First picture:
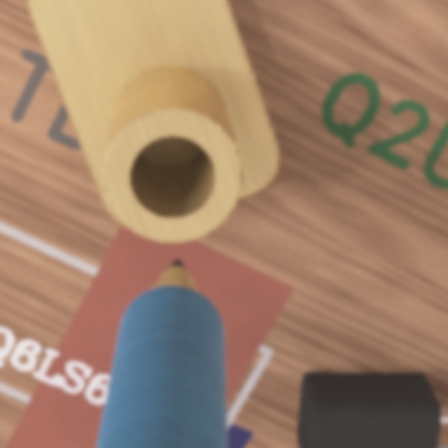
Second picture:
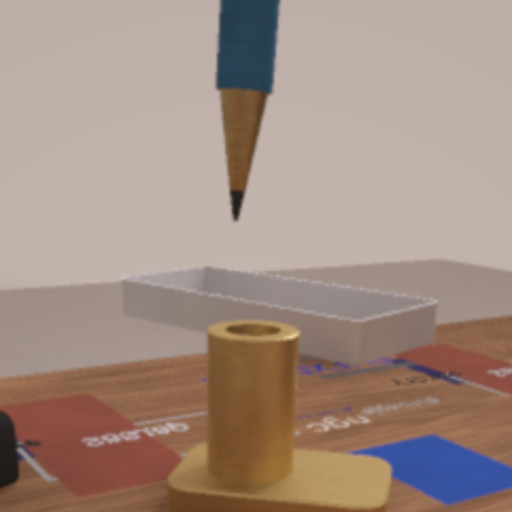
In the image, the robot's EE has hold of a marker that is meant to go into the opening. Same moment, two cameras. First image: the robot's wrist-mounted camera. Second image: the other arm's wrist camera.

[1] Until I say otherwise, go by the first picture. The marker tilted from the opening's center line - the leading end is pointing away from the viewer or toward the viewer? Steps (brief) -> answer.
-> Leading end at (177, 263)
50 mm back along its center line: (169, 367)
If it were straight, that would be at (184, 378)
The difference has a component of 11.4 px toward the viewer
At about 5.89 px/mm, that's 11.4 / 5.89 = 1.9 mm
Its back end leans asin(1.9 / 50) = 2° that way, so its leading end points away from the viewer
So: away
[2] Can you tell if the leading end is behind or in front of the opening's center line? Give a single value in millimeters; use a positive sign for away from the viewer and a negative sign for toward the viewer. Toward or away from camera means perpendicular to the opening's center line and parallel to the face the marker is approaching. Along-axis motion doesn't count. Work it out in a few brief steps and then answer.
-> The first picture: leading end at (177, 263), opening at (172, 177)
The second picture: leading end at (235, 221), opening at (253, 329)
Let g be the gap along the axis, d the offset away from the first picture's camera, and s the offset to the right in the first picture
s ≈ -0.1 mm
In the first picture it looks 16.4 mm out along the axis: 0.28 g + 0.96 d = 16.4
In the second picture it looks 33.4 mm out along the axis: 0.98 g + 0.1 d - 0.19 s = 33.4
Solving: g = 33.3 mm, d = 7.4 mm
So: 7.4
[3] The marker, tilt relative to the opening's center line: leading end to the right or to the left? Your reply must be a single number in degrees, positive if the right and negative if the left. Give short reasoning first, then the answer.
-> Leading end at (177, 263)
50 mm back along its center line: (169, 367)
If it were straight, that would be at (184, 378)
The difference has a component of 14.8 px to the left
At about 6.57 px/mm, that's 14.8 / 6.57 = 2.3 mm
Its back end leans asin(2.3 / 50) = 3° that way, so its leading end points to the right
So: 3
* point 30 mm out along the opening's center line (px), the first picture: (175, 221)
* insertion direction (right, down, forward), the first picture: [0.01, -0.29, 0.96]
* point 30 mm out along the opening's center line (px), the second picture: (255, 234)
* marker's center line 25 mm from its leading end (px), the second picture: (241, 134)
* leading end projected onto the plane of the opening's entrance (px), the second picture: (234, 327)
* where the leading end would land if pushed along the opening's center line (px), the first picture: (174, 209)
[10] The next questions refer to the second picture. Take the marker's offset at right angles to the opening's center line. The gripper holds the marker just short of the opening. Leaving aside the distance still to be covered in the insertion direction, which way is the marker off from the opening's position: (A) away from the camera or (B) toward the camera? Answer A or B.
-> A
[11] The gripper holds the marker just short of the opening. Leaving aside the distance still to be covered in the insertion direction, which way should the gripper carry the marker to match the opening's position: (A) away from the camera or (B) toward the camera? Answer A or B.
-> B
